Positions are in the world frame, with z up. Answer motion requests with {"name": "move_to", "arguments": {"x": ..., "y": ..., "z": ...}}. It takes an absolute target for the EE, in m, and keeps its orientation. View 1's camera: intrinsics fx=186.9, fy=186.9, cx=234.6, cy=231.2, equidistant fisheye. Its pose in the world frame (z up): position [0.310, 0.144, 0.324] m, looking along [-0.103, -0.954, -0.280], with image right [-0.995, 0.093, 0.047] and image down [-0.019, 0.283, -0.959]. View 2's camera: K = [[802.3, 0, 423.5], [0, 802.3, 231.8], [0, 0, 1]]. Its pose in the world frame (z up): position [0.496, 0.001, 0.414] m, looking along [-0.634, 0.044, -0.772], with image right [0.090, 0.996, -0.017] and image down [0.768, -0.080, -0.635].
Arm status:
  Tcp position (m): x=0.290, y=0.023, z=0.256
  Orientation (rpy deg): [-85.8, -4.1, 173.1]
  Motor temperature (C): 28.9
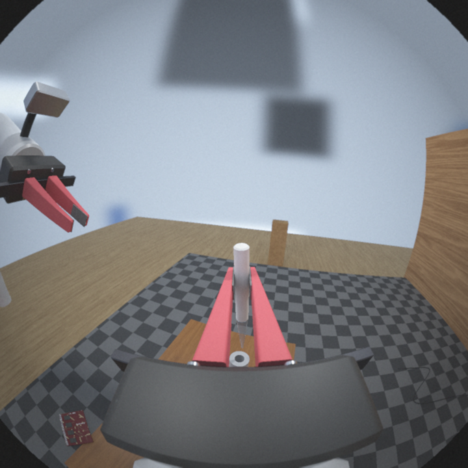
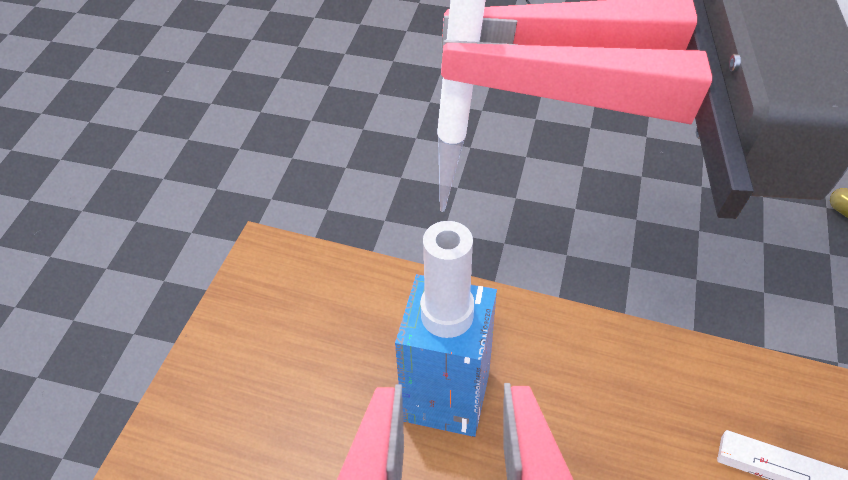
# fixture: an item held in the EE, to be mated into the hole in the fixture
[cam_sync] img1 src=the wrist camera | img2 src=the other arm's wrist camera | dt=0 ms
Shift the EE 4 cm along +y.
{"name": "move_to", "arguments": {"x": 0.290, "y": 0.063, "z": 0.256}}
